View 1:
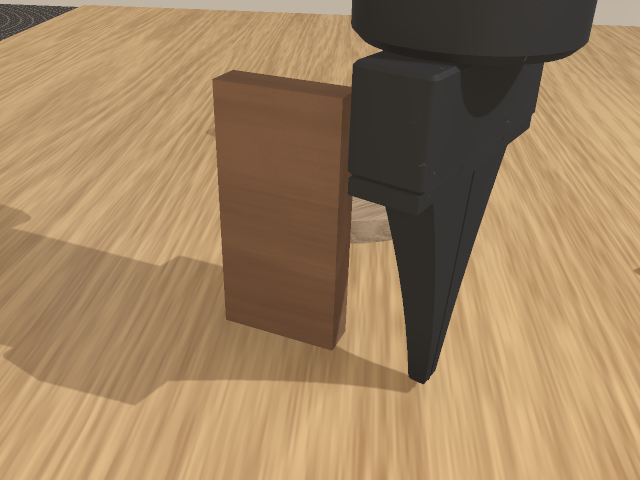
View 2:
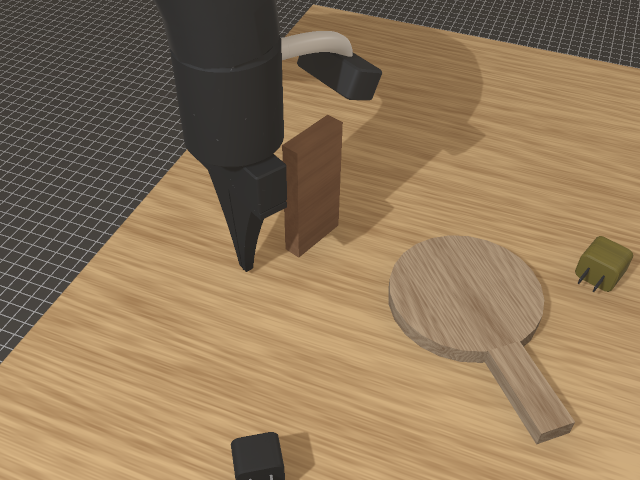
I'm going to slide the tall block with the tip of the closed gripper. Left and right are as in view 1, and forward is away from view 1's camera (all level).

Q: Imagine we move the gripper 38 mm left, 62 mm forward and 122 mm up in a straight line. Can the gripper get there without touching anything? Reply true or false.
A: false
